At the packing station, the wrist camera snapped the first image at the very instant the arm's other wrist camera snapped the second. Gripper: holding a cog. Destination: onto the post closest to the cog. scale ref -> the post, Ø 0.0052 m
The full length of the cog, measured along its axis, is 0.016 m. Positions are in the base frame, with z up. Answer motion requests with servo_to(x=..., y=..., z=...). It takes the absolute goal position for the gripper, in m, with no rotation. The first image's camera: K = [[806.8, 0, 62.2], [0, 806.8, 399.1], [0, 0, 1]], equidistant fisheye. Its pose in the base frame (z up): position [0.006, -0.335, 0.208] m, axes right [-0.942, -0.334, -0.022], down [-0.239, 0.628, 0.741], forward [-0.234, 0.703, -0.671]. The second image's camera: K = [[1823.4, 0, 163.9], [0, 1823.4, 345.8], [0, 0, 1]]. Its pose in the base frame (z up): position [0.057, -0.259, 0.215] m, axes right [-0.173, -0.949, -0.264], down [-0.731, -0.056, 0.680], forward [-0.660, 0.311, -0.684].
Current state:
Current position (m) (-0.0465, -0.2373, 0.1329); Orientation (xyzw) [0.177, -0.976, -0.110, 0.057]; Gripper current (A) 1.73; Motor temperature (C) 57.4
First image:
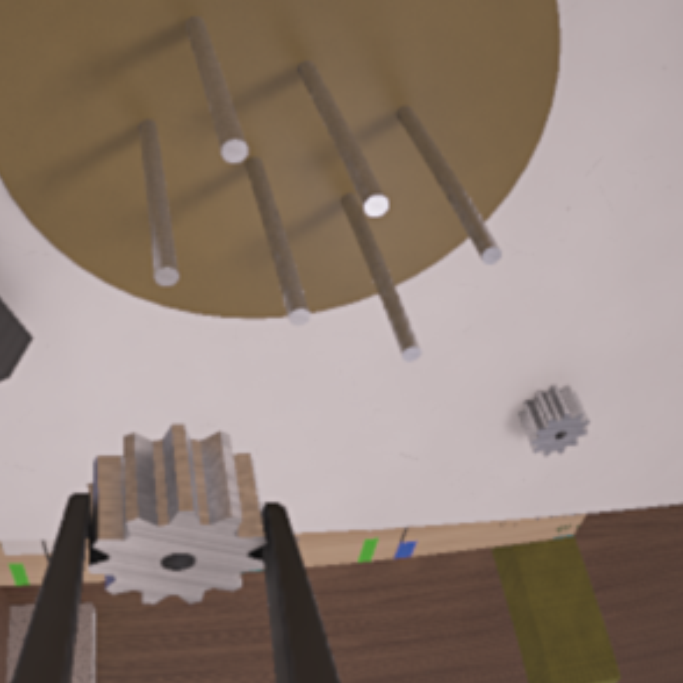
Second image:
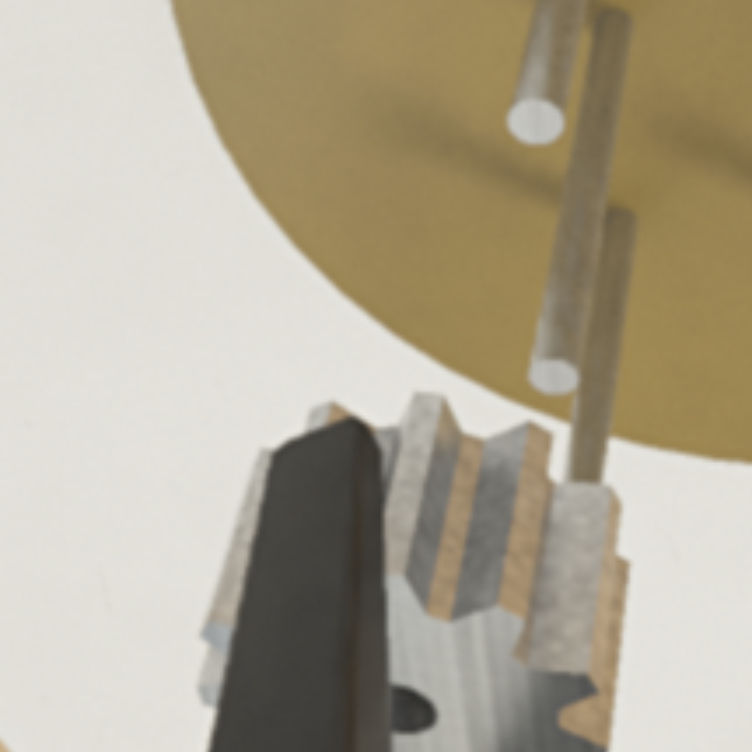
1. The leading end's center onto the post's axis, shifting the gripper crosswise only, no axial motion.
servo_to(x=-0.0493, y=-0.2379, z=0.1329)
